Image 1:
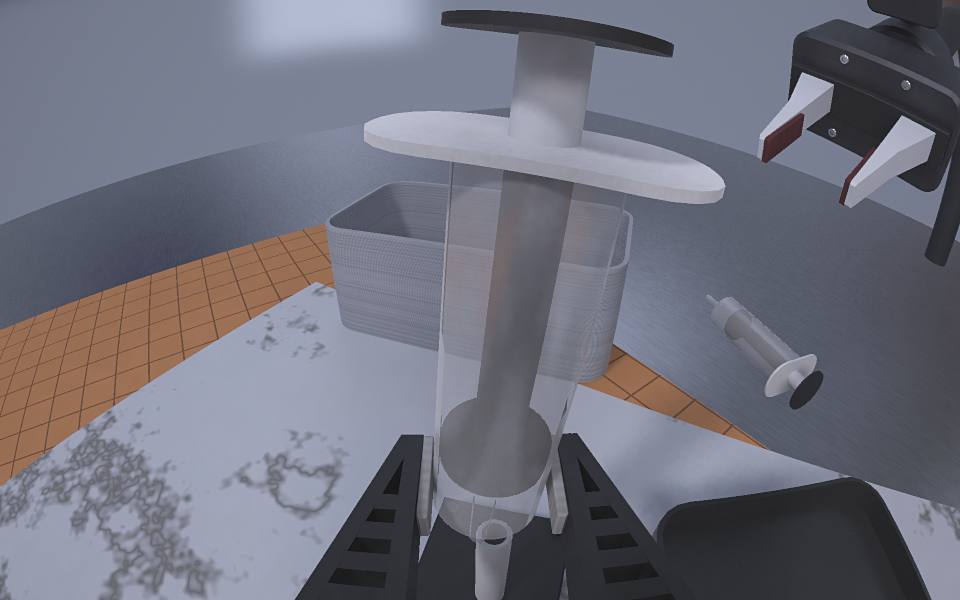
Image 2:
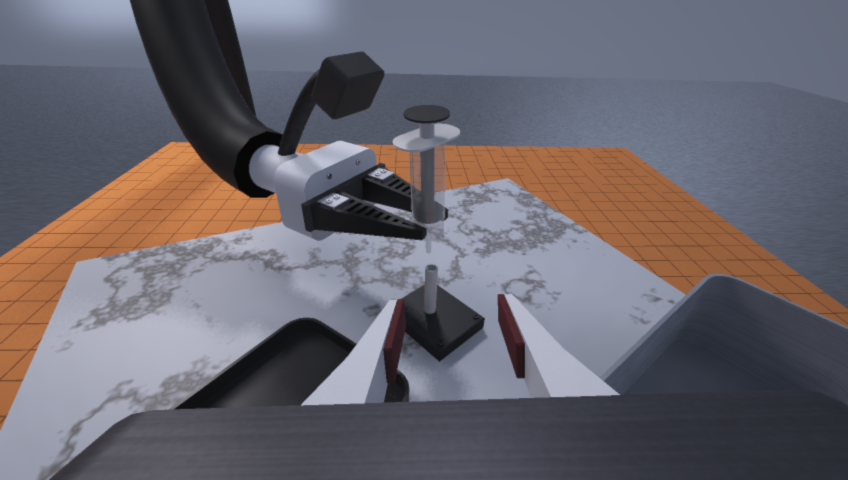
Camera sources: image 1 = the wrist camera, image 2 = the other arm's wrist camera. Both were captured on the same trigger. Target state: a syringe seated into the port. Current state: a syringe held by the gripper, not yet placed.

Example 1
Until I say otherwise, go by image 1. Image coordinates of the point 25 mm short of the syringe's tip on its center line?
(488, 481)
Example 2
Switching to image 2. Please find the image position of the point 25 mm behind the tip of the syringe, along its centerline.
(428, 226)
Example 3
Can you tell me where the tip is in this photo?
(428, 251)
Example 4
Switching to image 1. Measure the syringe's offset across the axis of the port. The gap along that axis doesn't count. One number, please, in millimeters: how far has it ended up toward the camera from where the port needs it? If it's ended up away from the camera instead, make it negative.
+6.6 mm
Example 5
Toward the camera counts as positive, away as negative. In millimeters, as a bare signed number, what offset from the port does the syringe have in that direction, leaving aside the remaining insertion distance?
6.6
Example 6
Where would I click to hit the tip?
(477, 535)
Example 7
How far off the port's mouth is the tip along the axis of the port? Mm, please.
10.3 mm
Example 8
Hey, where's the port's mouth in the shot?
(494, 533)
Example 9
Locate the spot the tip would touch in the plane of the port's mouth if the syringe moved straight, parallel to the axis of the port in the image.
(477, 553)
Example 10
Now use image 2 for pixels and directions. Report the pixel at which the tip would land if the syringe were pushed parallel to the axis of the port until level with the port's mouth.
(428, 262)
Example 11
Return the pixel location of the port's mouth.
(431, 267)
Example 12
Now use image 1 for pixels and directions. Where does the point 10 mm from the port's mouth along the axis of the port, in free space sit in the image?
(495, 516)
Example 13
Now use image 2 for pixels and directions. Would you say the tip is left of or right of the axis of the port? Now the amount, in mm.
3.1 mm left
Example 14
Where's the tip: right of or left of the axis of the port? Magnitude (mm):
3.1 mm left
